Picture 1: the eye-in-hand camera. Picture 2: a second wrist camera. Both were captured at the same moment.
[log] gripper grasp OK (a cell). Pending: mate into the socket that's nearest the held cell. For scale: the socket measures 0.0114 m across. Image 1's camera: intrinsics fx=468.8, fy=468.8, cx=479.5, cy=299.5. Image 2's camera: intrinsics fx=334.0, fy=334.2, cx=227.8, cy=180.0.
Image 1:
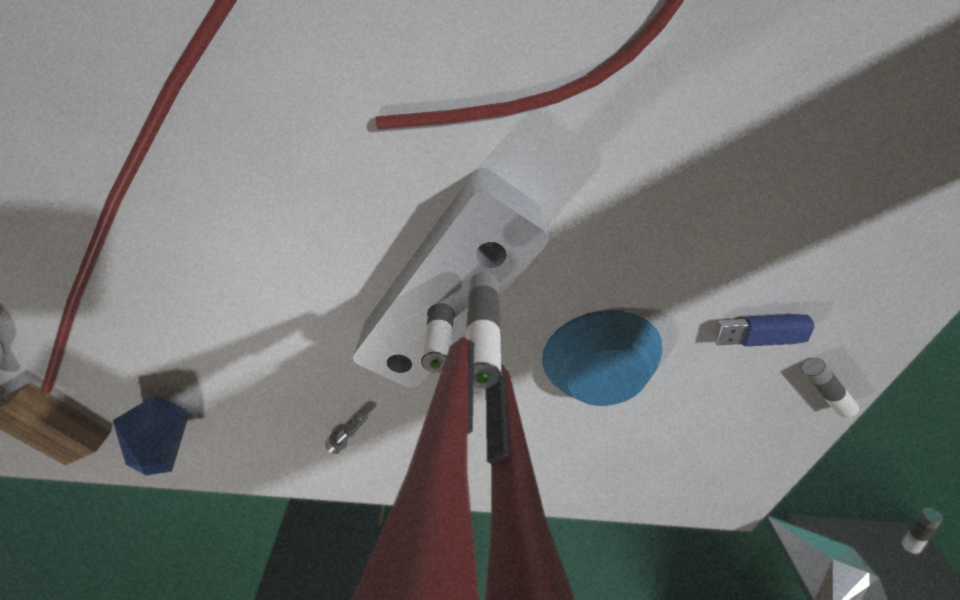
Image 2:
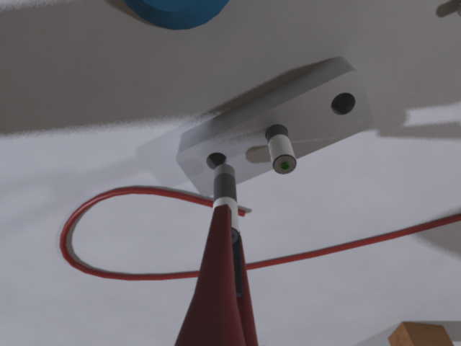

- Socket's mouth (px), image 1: (491, 255)
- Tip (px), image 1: (483, 283)
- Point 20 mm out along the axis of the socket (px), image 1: (491, 286)
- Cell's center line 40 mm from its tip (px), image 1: (482, 365)
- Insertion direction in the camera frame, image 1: [0.01, -0.60, 0.80]
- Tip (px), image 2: (224, 172)
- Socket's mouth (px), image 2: (217, 161)
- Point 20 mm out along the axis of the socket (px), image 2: (216, 184)
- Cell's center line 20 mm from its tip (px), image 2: (225, 197)
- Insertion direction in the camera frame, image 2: [-0.01, -0.59, 0.81]
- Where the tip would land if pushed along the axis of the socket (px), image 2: (224, 158)
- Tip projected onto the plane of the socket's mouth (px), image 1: (484, 263)
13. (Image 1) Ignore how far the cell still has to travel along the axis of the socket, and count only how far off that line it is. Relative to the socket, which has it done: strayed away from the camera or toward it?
away
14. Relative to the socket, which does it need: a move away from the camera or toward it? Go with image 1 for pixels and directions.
toward
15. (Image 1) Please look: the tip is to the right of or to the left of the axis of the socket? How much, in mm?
Left, 2.6 mm
